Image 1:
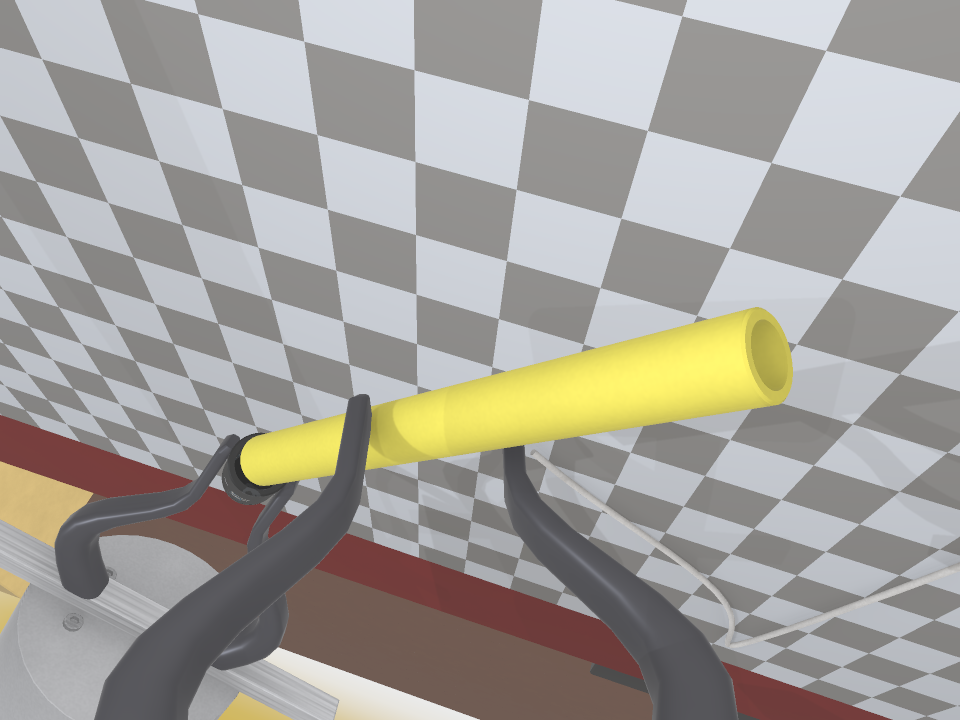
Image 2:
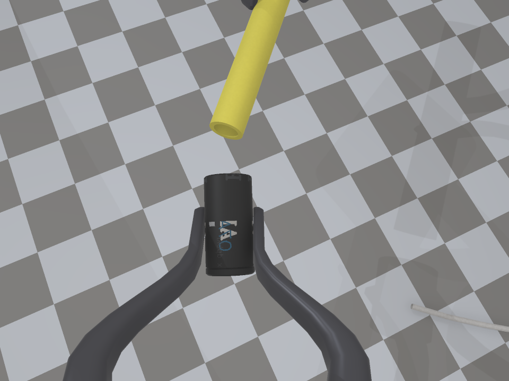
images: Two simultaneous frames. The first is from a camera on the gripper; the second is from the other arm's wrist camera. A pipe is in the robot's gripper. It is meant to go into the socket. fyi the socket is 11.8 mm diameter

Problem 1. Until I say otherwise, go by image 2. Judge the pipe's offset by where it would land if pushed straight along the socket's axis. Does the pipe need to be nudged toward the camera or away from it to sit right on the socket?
Away from it

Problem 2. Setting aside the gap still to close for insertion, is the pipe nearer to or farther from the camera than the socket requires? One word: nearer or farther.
nearer

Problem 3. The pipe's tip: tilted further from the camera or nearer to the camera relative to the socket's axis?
nearer

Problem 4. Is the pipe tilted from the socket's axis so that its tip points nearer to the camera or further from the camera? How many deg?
10° nearer

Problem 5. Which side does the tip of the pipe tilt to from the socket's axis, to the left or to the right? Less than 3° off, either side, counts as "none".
left

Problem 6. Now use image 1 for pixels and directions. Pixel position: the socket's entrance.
(261, 464)

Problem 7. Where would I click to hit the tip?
(264, 460)

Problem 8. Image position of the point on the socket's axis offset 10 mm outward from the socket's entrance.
(265, 458)

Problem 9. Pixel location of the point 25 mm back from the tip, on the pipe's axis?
(325, 447)

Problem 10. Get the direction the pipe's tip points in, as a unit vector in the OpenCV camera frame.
[-0.67, 0.19, 0.71]

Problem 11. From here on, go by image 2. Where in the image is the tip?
(226, 130)

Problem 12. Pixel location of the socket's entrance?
(227, 176)

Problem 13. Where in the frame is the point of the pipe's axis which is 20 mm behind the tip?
(245, 78)

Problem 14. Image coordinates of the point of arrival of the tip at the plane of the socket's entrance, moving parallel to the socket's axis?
(227, 176)

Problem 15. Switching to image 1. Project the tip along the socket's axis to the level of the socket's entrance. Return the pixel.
(258, 467)
